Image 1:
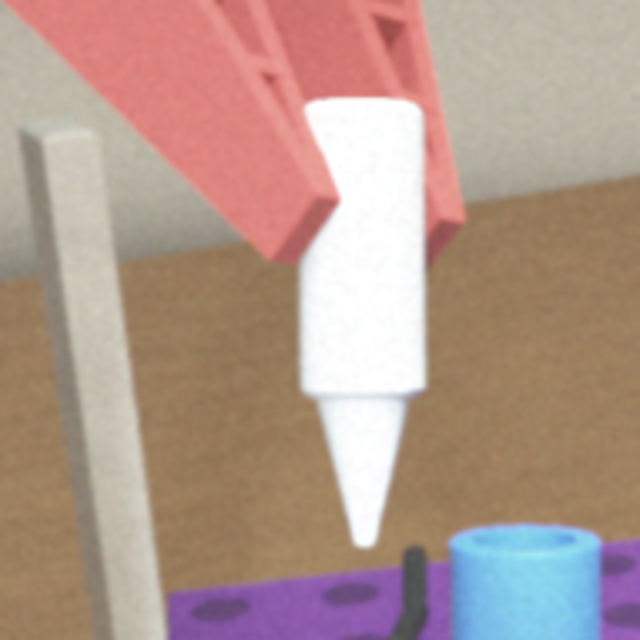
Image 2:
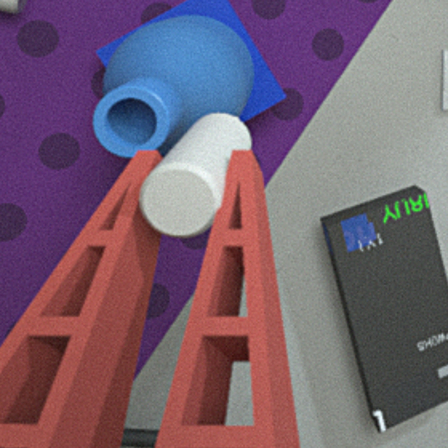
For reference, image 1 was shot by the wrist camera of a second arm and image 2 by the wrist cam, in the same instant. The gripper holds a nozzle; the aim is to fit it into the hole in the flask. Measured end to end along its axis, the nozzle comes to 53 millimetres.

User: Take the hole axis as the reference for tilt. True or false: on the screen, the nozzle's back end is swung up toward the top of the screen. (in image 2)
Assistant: False
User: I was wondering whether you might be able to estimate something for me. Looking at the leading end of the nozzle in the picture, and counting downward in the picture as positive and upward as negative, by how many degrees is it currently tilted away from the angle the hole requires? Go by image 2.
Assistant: -3.7°
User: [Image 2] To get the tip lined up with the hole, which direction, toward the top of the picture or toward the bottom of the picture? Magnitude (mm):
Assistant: 0.4 mm down
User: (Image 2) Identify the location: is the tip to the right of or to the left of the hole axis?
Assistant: Right
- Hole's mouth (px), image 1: (524, 539)
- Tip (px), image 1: (364, 544)
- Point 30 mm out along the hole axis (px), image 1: (523, 312)
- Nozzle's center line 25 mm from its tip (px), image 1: (362, 340)
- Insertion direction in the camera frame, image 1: [0.01, 0.98, 0.17]
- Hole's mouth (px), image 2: (131, 122)
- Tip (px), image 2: (234, 120)
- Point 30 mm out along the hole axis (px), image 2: (91, 153)
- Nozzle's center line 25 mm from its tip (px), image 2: (213, 151)
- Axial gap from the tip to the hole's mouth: 3.2 mm
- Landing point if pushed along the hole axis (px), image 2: (236, 118)
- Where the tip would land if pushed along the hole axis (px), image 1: (364, 569)
